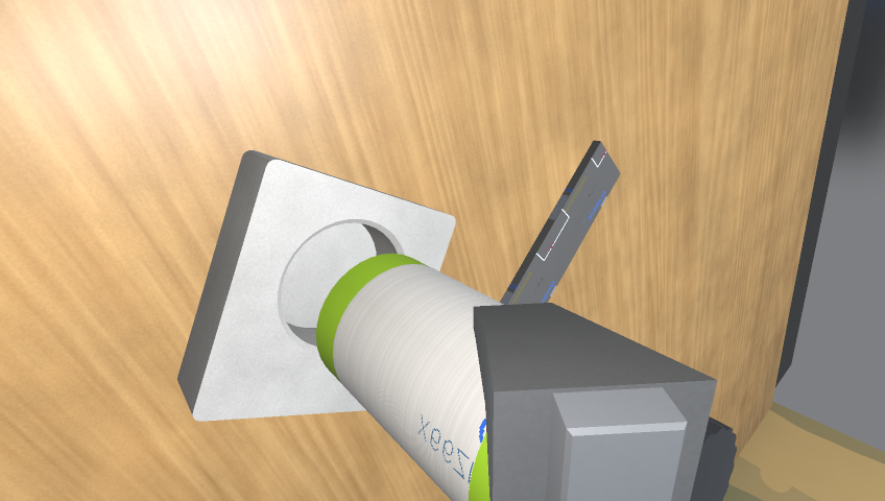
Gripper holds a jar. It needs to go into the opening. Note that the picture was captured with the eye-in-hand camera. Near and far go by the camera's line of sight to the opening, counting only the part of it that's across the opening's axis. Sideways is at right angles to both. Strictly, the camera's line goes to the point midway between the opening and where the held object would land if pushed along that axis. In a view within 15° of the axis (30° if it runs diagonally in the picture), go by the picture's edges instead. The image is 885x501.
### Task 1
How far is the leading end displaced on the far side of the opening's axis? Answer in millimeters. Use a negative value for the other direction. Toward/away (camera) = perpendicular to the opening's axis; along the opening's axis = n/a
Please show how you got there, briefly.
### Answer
Leading end at [377, 316], opening at [348, 288]
Gap along the axis ≈ 24.0 mm
Pushed straight in, it lands at [345, 292]
Its miss has a component of 0.3 px toward the camera
Scale that way ≈ 2.15 px/mm
Offset = 0.3 / 2.15 = 0.1 mm
=> -0.1
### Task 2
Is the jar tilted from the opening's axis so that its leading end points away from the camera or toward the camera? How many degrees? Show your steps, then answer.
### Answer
Leading end at [377, 316]
50 mm back along its center line: [476, 389]
If it were straight, that would be at [476, 389]
The difference has a component of 0.1 px toward the camera
At about 2.24 px/mm, that's 0.1 / 2.24 = 0.0 mm
Its back end leans asin(0.0 / 50) = 0° that way
=> 0°
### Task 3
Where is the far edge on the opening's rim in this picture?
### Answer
[388, 317]
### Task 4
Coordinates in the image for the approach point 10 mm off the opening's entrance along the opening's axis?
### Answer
[361, 297]
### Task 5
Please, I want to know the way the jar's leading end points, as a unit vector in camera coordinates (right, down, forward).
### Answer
[-0.62, -0.28, 0.74]
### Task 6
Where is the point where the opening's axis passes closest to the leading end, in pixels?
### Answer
[381, 312]
